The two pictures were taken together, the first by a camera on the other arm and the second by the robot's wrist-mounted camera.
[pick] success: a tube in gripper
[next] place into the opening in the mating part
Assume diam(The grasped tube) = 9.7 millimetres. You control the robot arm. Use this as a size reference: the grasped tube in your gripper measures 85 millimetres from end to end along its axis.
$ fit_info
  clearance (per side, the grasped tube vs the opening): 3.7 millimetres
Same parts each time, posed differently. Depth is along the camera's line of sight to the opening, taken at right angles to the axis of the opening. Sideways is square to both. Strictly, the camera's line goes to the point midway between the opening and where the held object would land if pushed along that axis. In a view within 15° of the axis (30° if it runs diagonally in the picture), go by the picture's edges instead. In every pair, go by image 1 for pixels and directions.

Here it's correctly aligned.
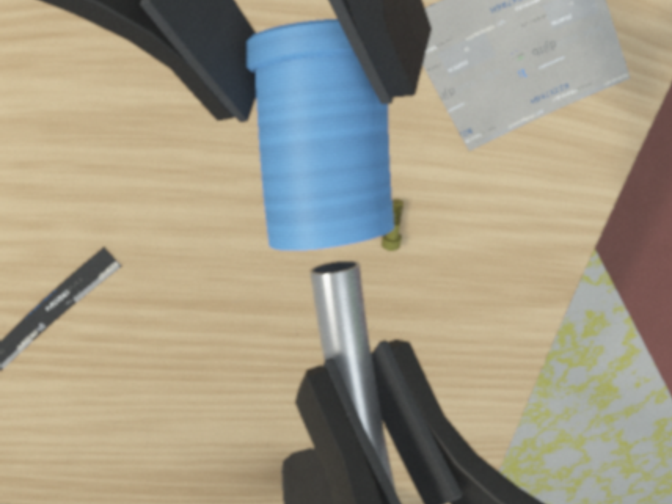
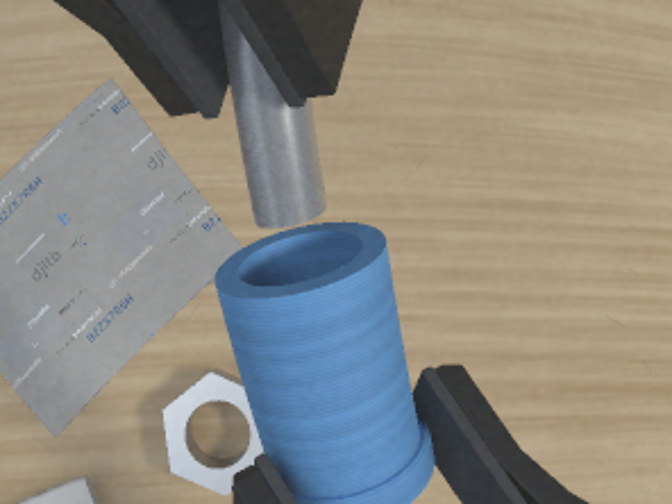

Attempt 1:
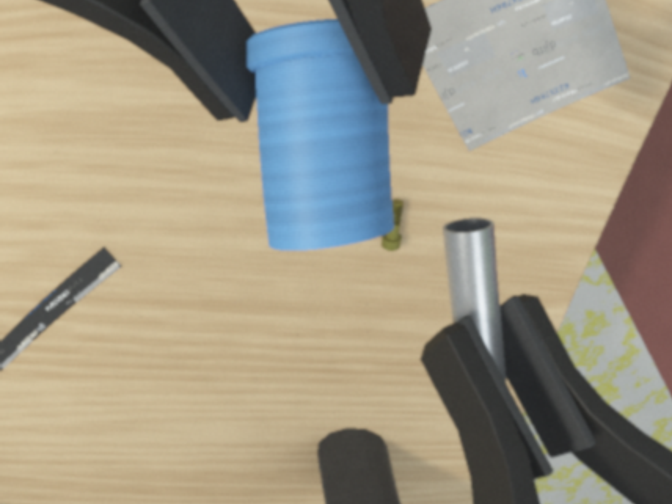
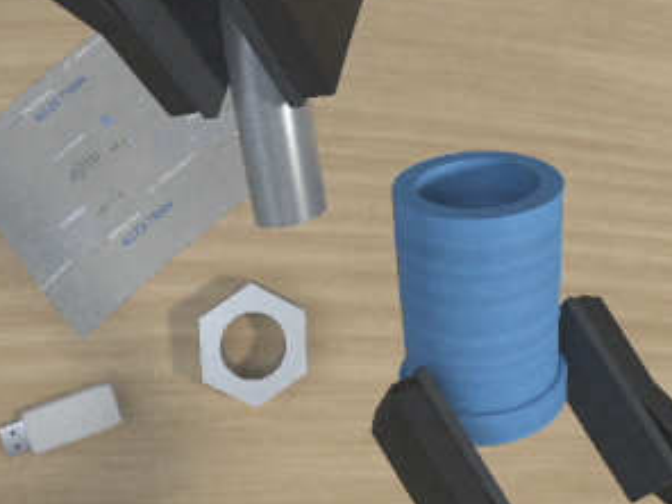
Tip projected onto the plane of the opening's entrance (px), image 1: (468, 221)

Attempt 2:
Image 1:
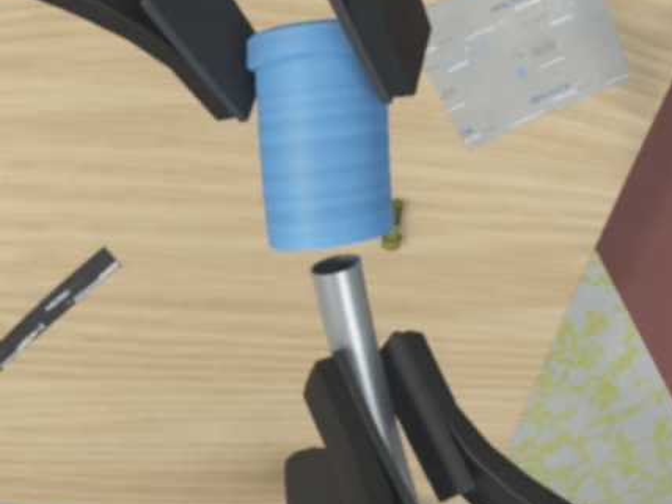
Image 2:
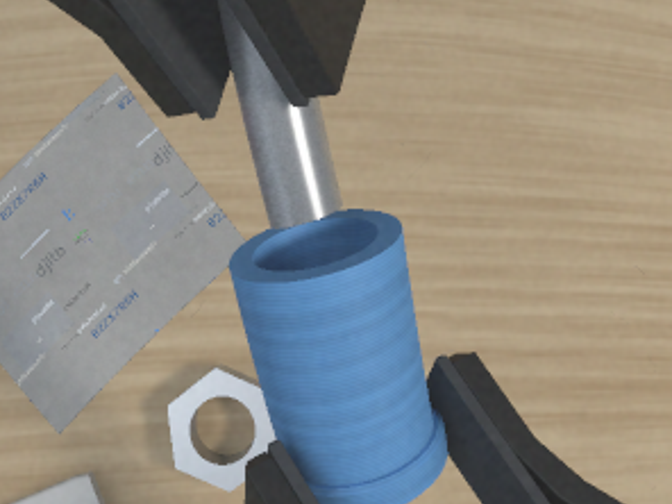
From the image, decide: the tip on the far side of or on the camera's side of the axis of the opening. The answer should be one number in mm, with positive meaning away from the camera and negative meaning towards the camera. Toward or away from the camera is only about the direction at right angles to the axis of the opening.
-3
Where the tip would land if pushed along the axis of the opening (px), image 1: (332, 237)

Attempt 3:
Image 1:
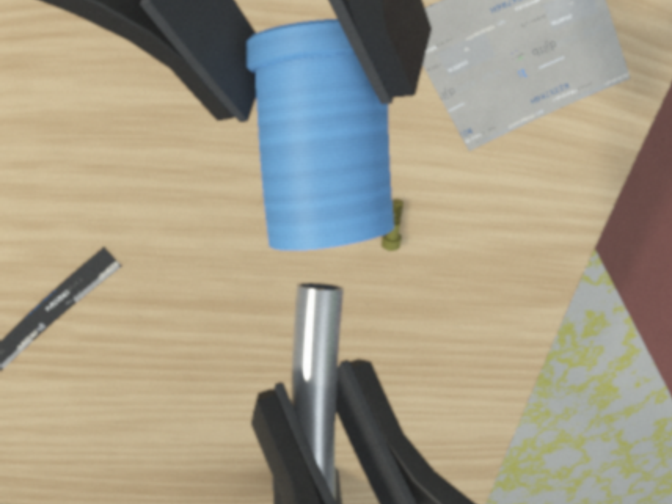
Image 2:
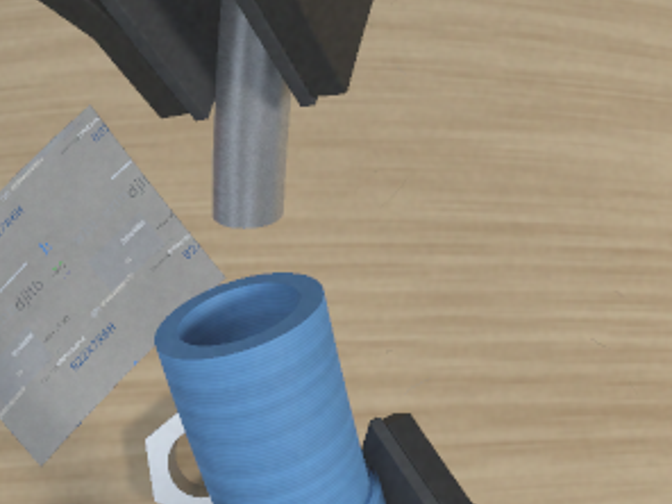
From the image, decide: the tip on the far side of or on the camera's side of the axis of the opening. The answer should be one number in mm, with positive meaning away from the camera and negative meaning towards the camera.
6
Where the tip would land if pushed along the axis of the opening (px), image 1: (313, 231)

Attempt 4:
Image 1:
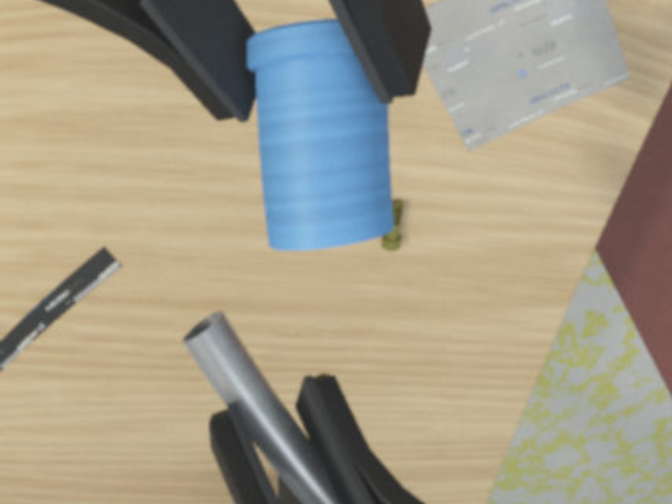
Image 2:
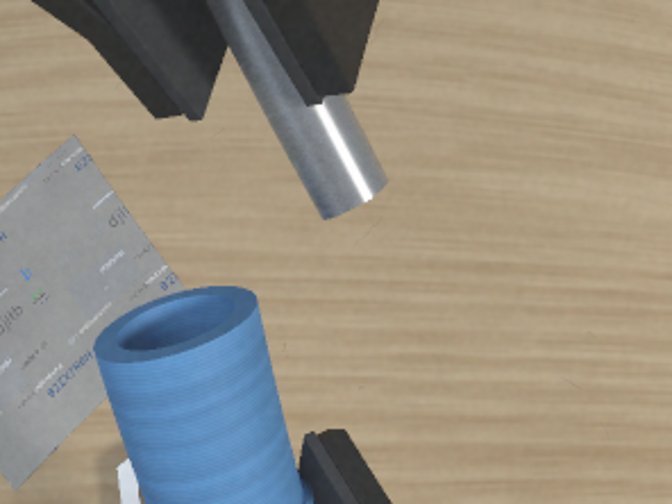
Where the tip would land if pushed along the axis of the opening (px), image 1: (189, 260)

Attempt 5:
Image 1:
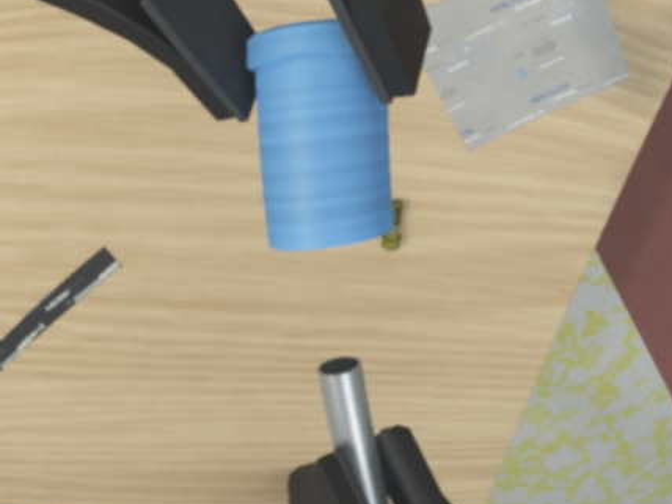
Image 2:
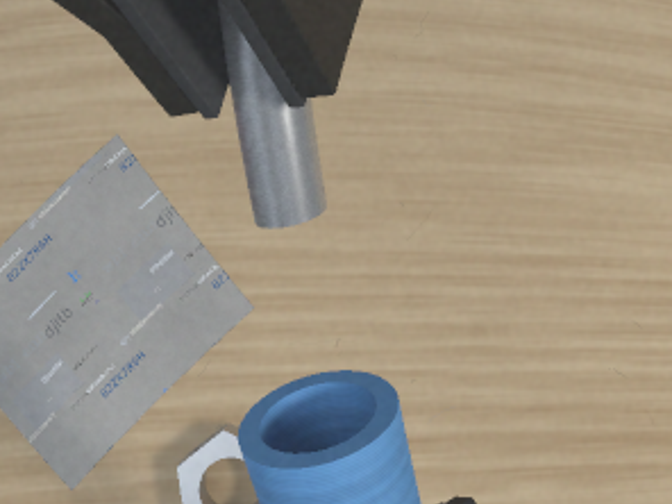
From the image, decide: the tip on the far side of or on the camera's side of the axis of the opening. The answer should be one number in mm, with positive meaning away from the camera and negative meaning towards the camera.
5
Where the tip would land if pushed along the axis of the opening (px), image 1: (320, 231)
